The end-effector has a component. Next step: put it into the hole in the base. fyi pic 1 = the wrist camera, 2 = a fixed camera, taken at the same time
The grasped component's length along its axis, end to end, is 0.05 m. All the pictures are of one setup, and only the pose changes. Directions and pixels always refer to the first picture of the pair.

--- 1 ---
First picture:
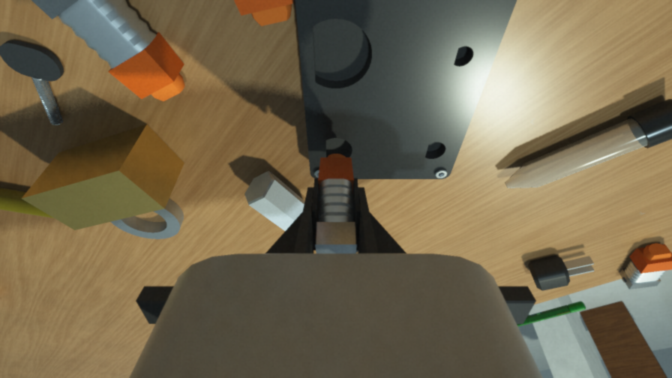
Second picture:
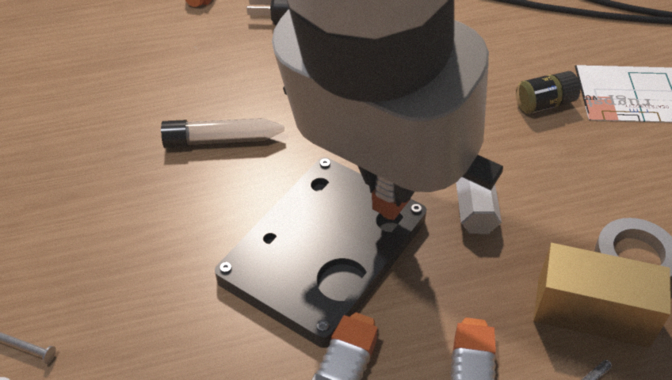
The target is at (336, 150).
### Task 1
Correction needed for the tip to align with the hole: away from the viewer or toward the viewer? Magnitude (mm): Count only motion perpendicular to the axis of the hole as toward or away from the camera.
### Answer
0 mm

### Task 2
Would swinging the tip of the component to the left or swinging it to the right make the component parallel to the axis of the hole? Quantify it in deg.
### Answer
0.0°

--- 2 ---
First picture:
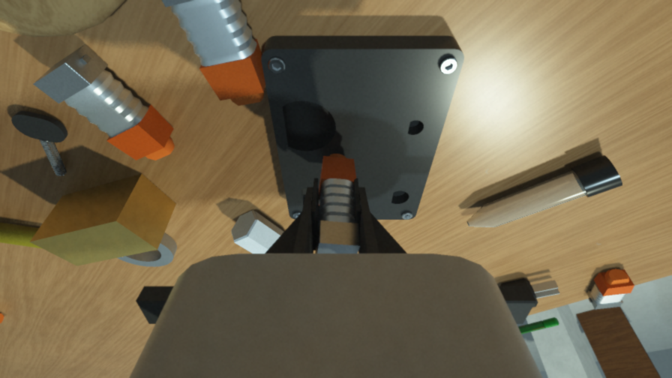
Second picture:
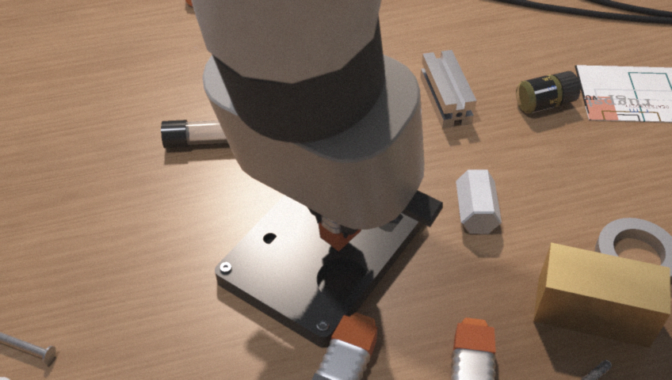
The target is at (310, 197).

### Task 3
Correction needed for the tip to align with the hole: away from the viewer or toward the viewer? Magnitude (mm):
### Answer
away, 30 mm

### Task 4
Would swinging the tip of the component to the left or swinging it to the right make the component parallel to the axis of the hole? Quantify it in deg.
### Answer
0.0°

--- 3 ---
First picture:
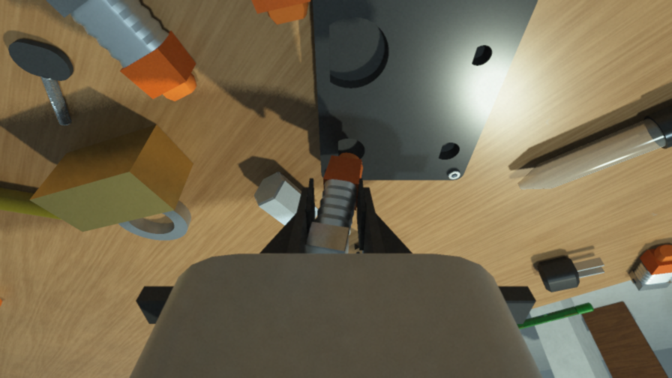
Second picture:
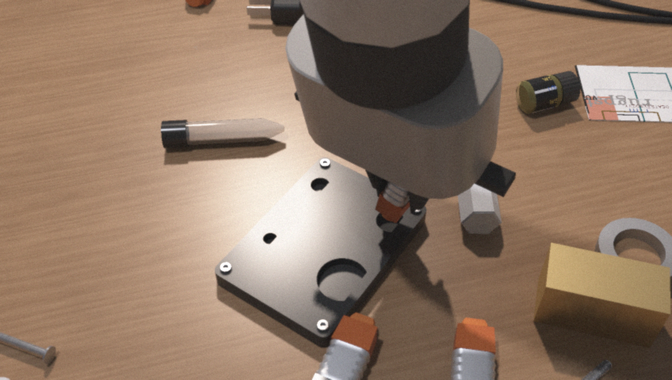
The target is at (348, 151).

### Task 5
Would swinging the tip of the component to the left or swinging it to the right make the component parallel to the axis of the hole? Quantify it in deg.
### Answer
left, 11.2°

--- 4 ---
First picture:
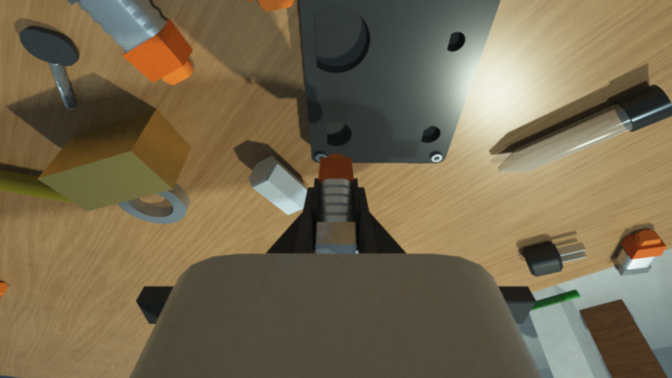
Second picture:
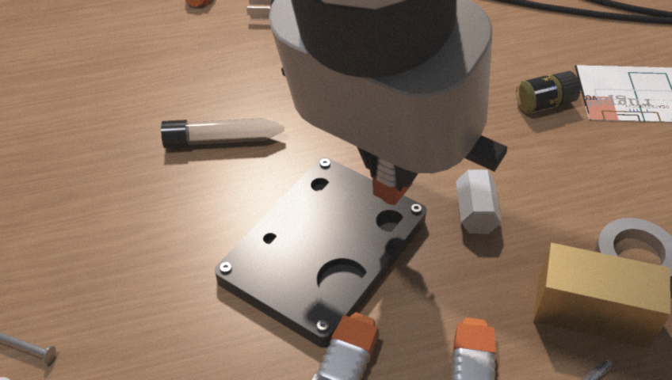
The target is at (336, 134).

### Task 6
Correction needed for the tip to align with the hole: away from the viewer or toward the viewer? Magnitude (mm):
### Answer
0 mm

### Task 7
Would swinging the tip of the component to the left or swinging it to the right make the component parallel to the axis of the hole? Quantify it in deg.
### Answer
right, 0.2°

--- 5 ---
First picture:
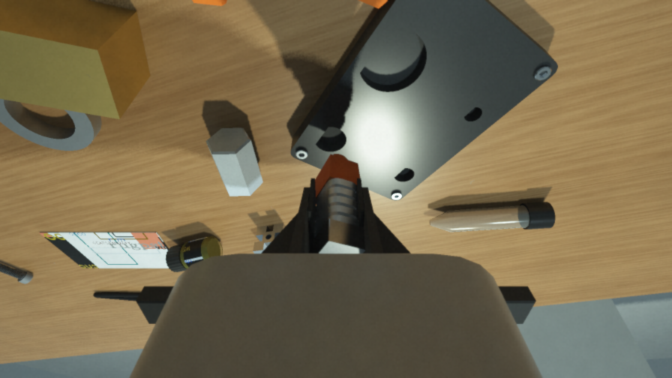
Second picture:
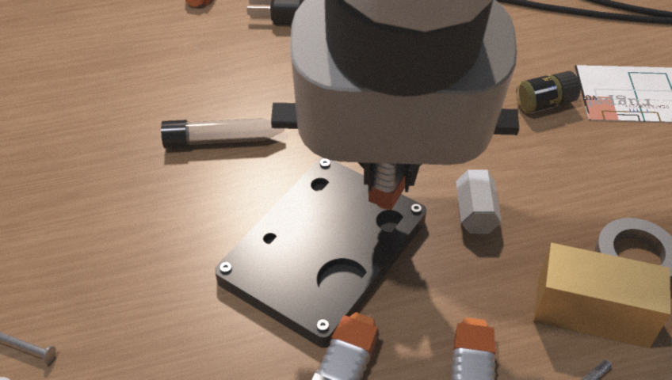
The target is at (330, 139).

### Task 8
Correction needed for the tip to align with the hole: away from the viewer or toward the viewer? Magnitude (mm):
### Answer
toward, 2 mm

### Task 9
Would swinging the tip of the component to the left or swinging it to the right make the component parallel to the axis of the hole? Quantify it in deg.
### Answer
0.0°
